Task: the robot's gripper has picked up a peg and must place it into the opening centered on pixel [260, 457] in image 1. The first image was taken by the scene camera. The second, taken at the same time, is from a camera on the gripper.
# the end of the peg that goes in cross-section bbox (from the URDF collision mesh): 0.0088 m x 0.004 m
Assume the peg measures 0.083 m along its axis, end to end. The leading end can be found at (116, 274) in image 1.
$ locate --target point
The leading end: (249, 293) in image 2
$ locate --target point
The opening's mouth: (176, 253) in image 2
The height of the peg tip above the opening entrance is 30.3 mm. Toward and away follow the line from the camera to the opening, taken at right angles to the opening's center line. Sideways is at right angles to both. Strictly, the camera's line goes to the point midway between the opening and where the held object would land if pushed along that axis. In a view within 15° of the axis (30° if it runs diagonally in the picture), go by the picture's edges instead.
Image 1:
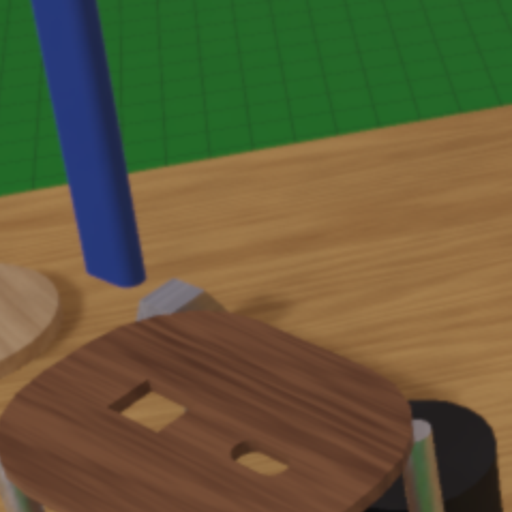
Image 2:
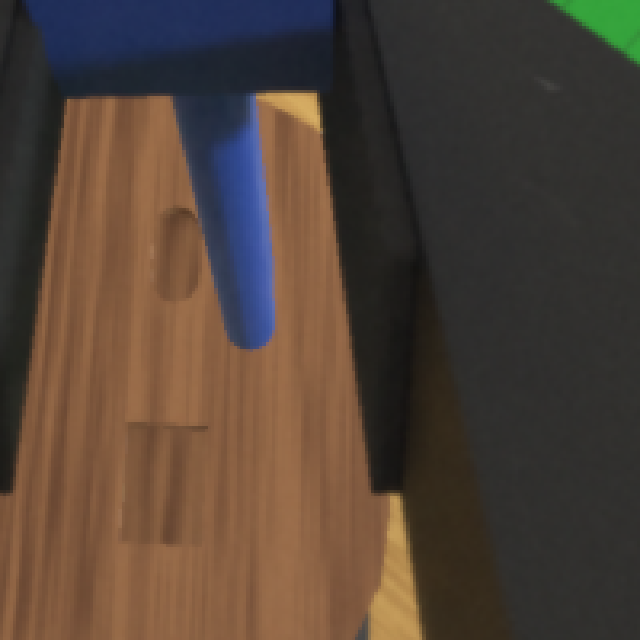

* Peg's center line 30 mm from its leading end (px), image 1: (73, 52)
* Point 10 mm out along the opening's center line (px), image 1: (246, 400)
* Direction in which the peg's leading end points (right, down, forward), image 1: [-0.02, 0.83, 0.56]
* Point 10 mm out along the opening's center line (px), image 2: (175, 225)
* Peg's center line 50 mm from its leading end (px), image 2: (208, 43)
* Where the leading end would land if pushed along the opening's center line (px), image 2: (239, 368)
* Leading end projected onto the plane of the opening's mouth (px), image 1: (168, 457)
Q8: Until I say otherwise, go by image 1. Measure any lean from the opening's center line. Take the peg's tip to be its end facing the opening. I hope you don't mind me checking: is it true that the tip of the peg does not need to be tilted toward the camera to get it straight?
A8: Yes
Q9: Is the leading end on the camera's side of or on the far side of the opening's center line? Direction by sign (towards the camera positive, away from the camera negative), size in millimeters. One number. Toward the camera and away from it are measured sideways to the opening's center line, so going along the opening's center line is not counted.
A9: -5.2
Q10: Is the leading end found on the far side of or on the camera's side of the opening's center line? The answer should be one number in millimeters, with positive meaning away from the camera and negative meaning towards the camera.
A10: 5.2
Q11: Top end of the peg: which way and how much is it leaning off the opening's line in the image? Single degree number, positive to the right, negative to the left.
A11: 4.1°
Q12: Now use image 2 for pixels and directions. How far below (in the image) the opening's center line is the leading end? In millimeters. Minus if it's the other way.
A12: 11.2
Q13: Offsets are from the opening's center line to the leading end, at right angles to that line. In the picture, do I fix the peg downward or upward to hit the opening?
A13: Fix it upward in the picture.
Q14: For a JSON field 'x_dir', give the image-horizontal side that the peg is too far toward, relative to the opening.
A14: right
